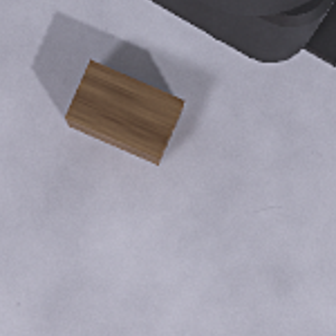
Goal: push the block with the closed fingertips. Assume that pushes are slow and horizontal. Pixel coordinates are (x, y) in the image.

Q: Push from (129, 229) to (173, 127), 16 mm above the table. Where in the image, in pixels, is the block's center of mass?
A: (125, 113)

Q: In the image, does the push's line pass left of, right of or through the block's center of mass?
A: Right of it

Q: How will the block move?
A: It slides, and turns counterclockwise by about 35° (seen from above).
